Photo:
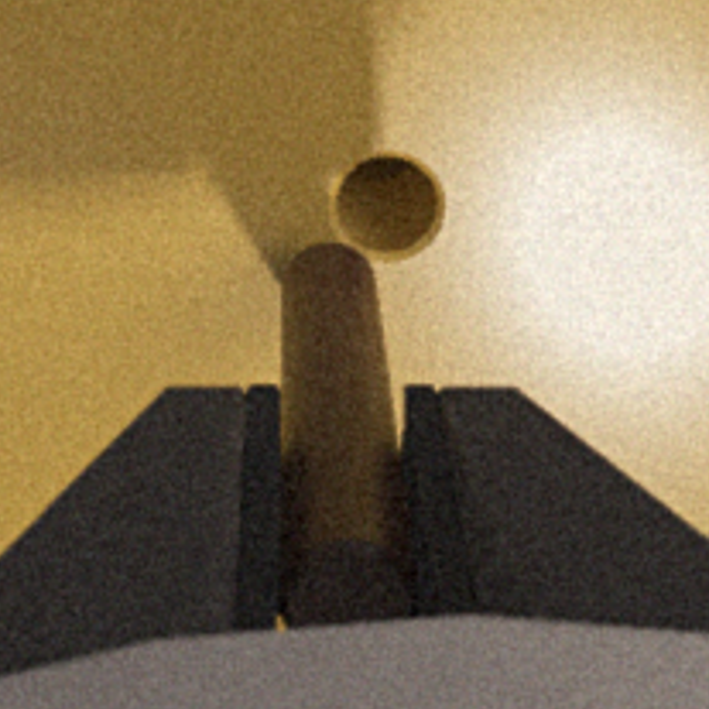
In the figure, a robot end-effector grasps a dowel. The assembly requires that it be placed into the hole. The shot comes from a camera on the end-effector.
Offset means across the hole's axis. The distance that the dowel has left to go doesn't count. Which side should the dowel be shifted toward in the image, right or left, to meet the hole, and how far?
Right, 5.5 mm
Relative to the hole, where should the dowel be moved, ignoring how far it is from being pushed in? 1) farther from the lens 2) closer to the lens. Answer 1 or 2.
2
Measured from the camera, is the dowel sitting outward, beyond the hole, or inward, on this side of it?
Outward
